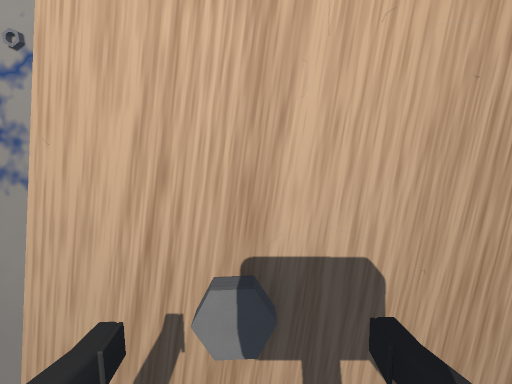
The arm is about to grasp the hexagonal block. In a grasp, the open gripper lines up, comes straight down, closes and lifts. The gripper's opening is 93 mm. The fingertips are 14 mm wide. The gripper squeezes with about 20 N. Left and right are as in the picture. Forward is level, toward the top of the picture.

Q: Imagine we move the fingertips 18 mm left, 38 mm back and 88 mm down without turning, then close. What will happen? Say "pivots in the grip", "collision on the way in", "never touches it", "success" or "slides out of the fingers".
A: success

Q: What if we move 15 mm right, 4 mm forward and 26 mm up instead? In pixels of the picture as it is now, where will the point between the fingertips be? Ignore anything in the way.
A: (294, 369)

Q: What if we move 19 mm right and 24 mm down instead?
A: (290, 305)

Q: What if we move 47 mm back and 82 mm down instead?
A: (249, 331)

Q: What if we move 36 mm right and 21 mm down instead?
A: (329, 308)
